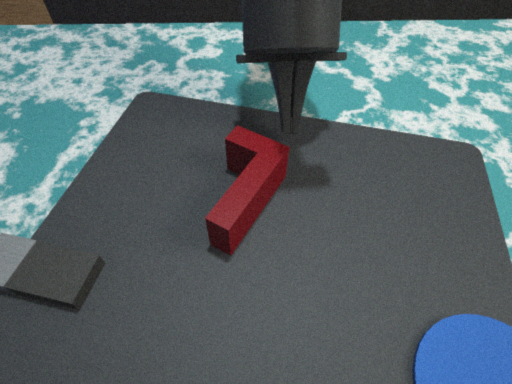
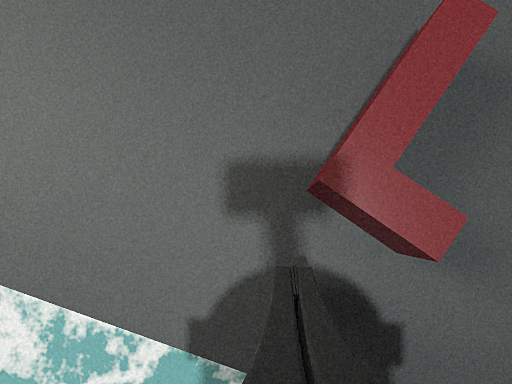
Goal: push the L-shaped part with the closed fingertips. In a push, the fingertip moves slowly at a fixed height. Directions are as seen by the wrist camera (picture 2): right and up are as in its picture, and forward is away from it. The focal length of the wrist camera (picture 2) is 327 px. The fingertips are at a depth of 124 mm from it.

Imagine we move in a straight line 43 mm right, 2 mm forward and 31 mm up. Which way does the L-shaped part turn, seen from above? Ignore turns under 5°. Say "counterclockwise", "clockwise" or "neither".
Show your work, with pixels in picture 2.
The push goes from [292, 281] to [404, 198].
In picture 2, it goes mostly right.
The center of mass is at [392, 137].
The push's line passes below the center of mass.
Pushing right, below the center of mass, turns it counterclockwise.
Answer: counterclockwise
